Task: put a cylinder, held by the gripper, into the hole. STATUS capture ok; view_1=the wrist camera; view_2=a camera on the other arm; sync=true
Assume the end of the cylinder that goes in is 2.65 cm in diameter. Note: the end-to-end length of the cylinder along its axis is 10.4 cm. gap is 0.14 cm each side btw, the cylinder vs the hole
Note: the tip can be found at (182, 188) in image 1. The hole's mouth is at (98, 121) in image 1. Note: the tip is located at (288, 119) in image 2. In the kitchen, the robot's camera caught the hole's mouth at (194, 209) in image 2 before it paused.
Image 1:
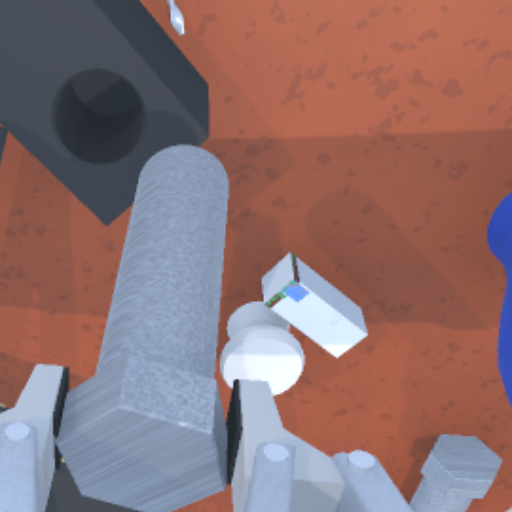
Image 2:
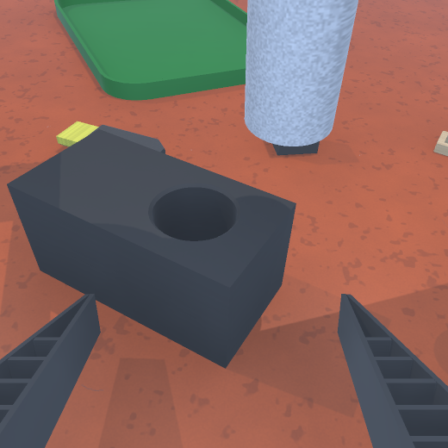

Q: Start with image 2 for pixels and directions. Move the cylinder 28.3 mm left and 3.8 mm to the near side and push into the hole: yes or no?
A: No. Tilt the cylinder's rear end 5° to the far side, pivoting on its tip. Then make that move, and push it straight in.
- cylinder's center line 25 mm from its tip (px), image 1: (175, 238)
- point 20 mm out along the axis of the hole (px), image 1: (92, 148)
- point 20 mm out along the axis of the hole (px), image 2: (193, 159)
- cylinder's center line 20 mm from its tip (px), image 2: (296, 53)
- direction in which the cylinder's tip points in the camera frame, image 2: [-0.03, 0.64, 0.77]
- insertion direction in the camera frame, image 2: [-0.06, 0.70, 0.71]
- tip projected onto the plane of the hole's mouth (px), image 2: (276, 208)
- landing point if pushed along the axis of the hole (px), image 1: (184, 139)

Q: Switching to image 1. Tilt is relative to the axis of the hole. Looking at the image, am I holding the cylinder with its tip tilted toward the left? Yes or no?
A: No

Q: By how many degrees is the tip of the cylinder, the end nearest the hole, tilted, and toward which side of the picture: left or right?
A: 3° to the right
